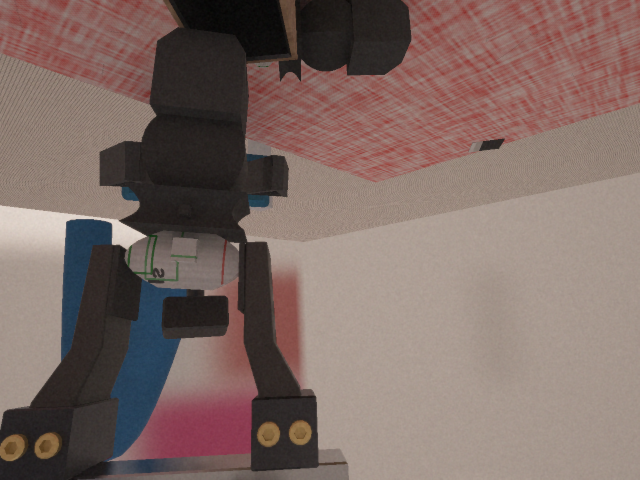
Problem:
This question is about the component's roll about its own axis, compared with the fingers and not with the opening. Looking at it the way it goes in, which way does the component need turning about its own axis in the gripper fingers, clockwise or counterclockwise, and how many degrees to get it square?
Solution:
4.8° counterclockwise
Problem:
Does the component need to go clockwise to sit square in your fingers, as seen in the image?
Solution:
No
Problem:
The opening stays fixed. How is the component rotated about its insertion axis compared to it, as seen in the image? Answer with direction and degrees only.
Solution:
clockwise 12.1 degrees
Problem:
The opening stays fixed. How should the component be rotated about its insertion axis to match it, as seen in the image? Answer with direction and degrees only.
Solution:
counterclockwise 12.1 degrees
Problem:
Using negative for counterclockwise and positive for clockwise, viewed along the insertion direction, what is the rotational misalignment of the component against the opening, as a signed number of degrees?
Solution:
+12.1°
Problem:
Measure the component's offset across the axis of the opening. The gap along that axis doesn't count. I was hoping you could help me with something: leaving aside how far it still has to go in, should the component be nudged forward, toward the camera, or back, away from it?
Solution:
forward
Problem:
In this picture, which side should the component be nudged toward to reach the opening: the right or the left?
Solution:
It should be nudged toward the right.
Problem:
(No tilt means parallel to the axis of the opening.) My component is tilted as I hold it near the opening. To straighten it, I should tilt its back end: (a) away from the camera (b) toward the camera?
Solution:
b
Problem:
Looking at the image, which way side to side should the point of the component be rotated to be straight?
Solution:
Left
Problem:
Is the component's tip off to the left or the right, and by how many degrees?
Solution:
The right, 5.1°
